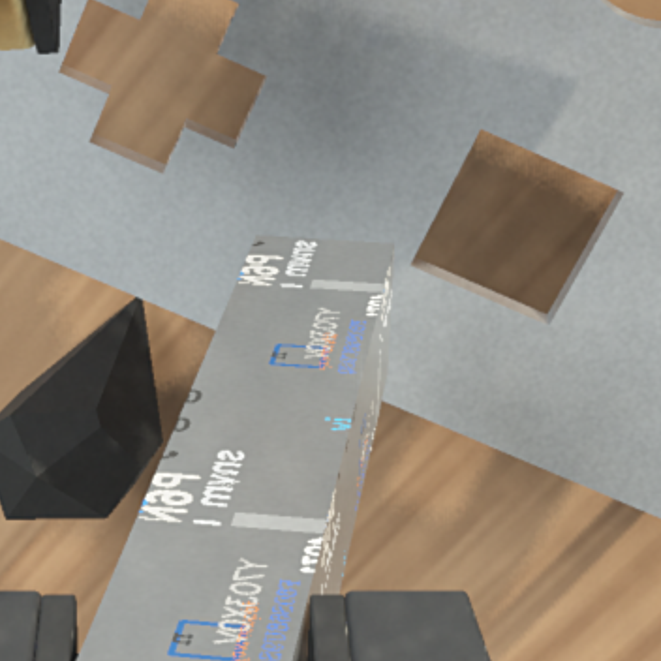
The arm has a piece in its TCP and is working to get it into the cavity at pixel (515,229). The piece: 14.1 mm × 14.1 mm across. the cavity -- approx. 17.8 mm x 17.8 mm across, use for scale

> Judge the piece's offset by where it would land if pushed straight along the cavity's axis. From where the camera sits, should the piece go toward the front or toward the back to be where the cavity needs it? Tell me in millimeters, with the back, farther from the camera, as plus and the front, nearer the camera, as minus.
+3.6 mm
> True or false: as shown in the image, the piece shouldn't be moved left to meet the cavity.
True
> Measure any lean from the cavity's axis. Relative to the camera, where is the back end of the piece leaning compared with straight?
Toward the camera
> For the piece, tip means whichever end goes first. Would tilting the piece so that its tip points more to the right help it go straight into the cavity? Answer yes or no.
no
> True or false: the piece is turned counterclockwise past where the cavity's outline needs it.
True
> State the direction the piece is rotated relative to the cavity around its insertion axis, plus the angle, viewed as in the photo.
counterclockwise, 23°
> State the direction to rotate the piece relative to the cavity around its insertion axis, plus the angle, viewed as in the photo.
clockwise, 23°
